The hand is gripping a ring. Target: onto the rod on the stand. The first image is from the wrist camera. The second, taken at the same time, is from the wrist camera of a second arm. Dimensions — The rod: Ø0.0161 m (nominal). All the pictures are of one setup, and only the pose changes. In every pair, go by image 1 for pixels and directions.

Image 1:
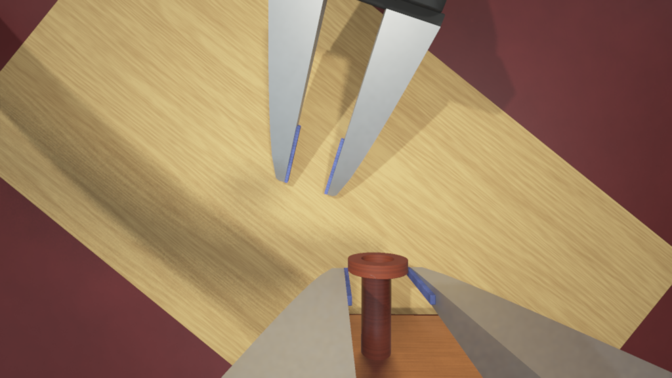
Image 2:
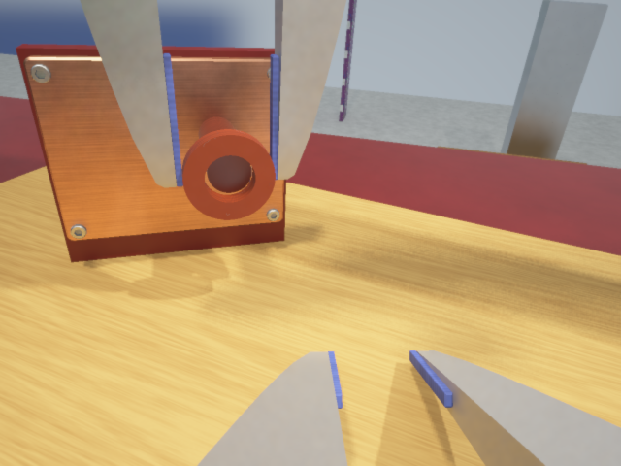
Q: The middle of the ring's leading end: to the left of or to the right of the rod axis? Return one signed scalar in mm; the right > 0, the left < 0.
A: 0.7
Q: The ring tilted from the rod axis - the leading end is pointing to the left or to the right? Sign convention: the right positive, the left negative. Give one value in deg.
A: 0.2
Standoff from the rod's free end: 0.2 mm

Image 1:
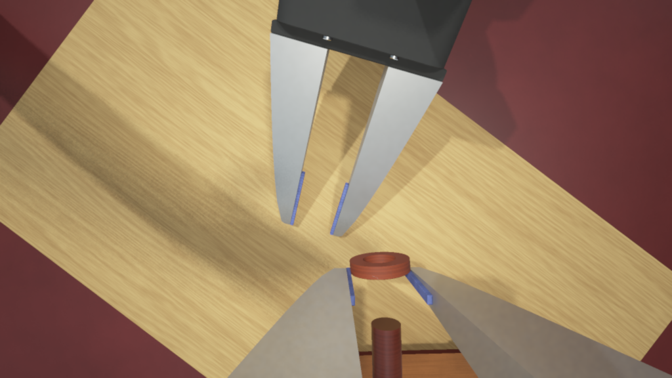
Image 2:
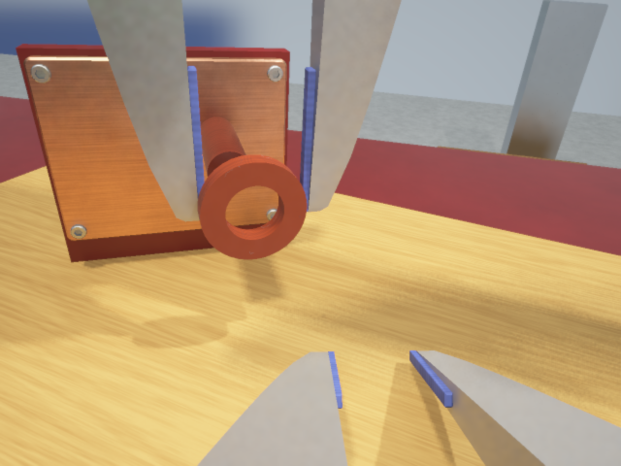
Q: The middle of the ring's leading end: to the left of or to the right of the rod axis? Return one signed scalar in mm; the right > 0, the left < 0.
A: -2.4
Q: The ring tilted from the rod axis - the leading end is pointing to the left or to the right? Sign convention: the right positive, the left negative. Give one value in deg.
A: 2.8
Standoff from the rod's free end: 29.6 mm

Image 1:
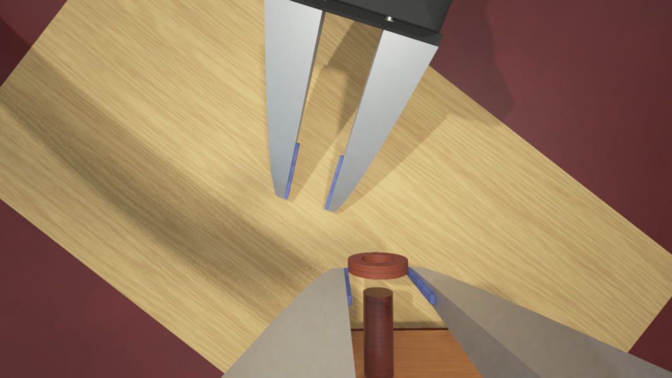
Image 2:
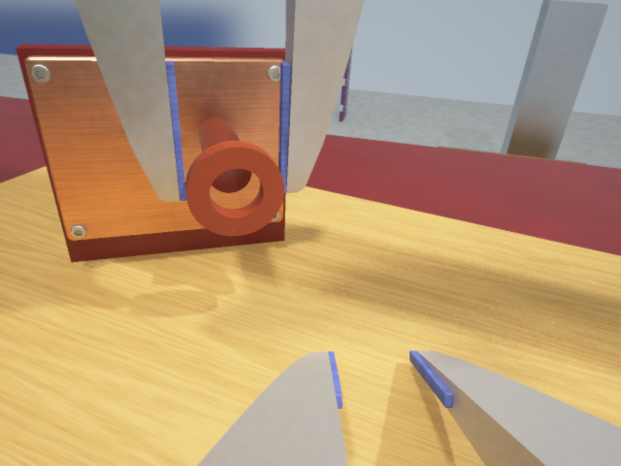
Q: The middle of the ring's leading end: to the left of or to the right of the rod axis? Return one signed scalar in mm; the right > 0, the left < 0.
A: 0.0
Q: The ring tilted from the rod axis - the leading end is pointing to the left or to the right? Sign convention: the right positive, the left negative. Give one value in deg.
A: 0.0
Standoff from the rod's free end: 11.5 mm

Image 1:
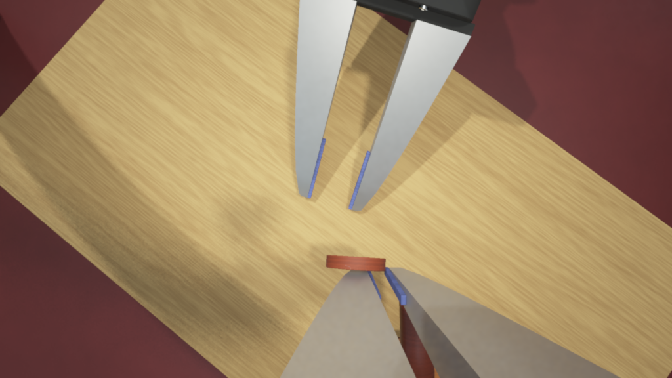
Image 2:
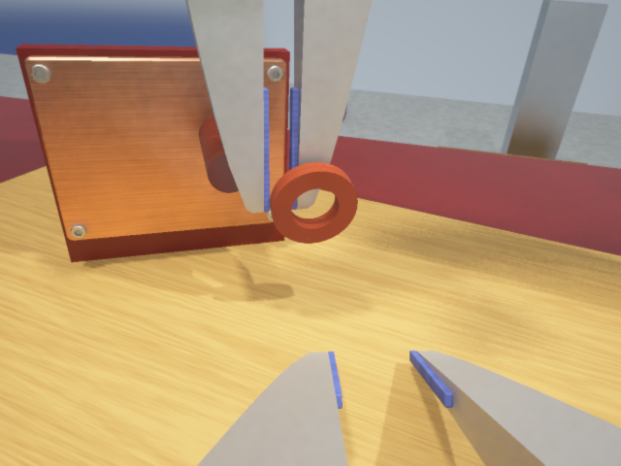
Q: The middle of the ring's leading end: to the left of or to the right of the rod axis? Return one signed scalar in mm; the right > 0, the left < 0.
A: -30.5
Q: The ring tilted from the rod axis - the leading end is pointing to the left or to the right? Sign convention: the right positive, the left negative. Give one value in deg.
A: -2.8
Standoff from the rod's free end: 7.5 mm

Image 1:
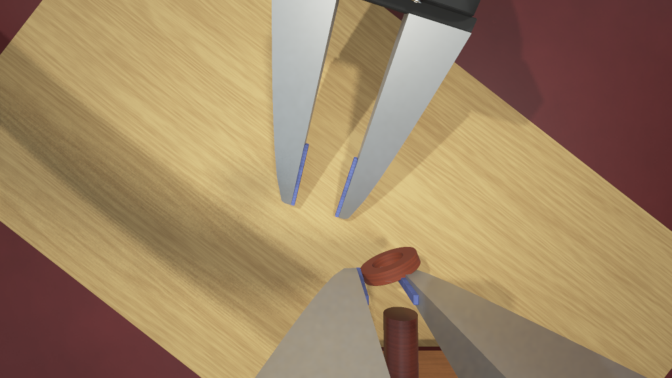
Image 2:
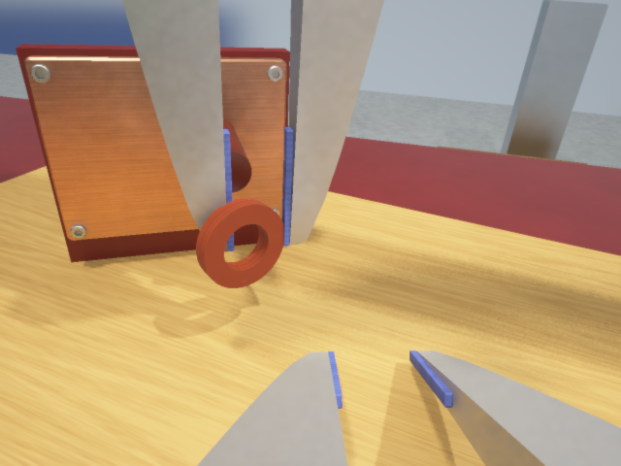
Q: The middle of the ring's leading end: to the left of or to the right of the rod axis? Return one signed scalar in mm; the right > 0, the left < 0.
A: -3.9
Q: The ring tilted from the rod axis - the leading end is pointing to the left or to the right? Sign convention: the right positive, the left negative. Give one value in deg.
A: 20.8
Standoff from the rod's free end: 14.7 mm
